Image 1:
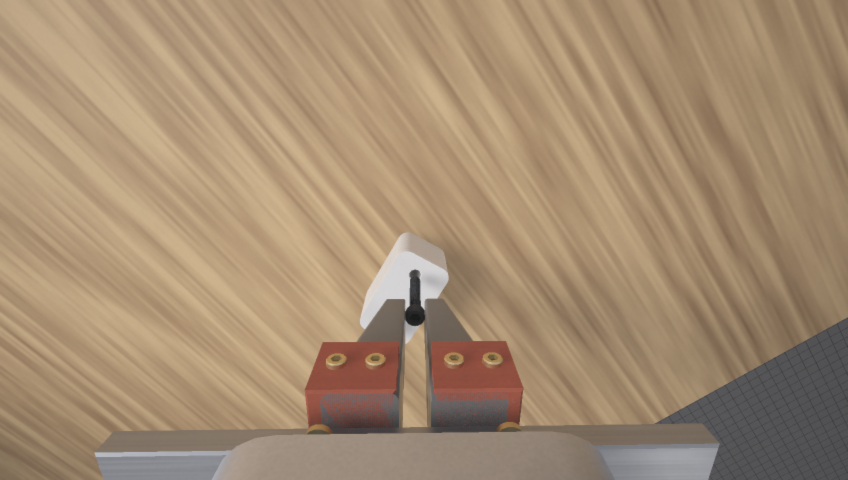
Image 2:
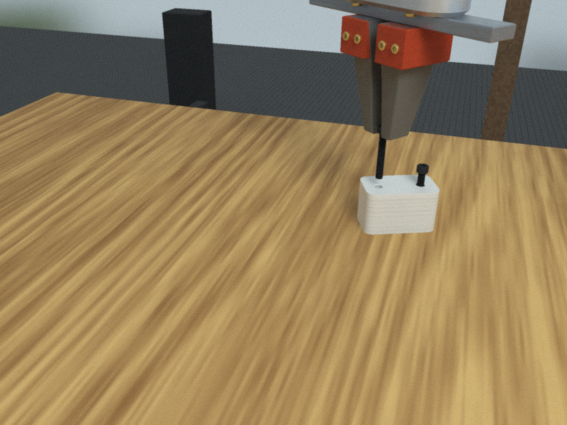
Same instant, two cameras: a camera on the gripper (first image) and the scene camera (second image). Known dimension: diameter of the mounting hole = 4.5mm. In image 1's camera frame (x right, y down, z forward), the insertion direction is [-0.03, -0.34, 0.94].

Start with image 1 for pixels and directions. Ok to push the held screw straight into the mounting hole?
Yes. It's lined up and straight, so push it straight in.
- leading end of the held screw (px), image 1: (415, 280)
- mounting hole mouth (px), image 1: (415, 275)
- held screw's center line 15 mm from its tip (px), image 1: (415, 298)
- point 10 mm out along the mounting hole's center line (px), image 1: (415, 286)
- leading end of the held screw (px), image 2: (378, 177)
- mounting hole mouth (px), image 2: (378, 186)
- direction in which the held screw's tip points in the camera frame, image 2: [-0.01, 0.88, 0.47]
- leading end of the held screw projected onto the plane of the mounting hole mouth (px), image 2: (378, 186)
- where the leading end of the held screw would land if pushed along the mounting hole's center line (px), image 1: (415, 275)

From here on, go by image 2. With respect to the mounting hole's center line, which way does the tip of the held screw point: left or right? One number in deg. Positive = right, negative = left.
0

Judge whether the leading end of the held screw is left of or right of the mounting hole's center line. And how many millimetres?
0.0 mm
